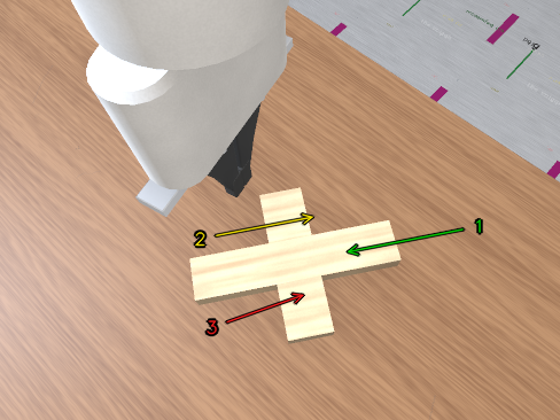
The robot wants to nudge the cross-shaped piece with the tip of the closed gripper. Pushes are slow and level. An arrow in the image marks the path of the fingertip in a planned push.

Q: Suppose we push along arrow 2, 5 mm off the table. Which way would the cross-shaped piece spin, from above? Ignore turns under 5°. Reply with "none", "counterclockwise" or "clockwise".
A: clockwise
